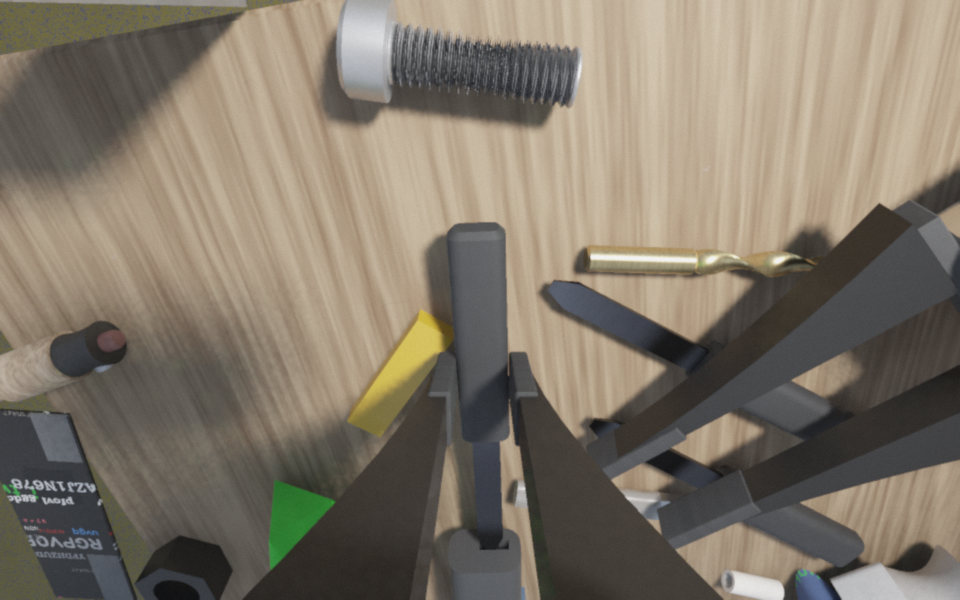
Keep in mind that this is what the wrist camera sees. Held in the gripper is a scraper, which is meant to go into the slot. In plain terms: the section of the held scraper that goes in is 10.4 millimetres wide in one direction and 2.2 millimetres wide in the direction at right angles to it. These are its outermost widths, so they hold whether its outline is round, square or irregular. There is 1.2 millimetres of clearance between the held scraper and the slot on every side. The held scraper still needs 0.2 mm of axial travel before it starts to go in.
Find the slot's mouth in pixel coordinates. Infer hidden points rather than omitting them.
(494, 544)
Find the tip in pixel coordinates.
(491, 548)
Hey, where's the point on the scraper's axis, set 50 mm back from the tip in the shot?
(487, 462)
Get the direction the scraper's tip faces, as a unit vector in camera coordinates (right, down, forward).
[0.04, 0.88, 0.47]
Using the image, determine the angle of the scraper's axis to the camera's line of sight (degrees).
37°
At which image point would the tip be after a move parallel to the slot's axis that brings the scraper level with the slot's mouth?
(491, 548)
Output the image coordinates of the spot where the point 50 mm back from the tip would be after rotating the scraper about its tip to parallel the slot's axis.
(487, 462)
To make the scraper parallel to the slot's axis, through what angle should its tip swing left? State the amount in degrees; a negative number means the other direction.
0
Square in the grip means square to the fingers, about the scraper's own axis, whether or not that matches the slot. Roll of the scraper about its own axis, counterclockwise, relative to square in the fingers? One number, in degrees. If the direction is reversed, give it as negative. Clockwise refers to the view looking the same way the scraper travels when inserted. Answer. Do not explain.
0
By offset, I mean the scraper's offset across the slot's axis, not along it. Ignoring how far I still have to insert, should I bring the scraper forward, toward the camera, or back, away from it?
I should bring it back.
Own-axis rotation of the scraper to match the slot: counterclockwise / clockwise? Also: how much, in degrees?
0°
